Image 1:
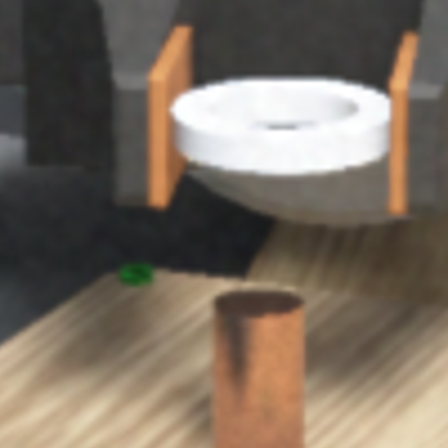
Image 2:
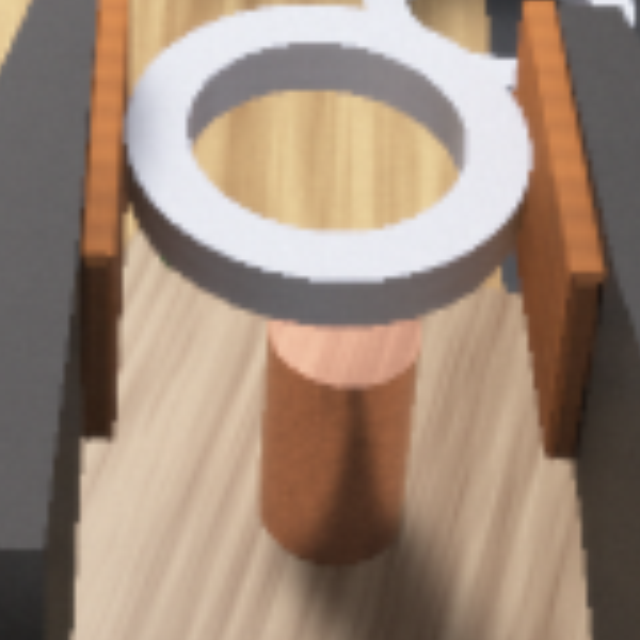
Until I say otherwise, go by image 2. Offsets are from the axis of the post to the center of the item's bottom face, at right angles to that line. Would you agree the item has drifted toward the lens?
Yes
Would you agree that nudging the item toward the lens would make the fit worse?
Yes
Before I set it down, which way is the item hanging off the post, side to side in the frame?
Left
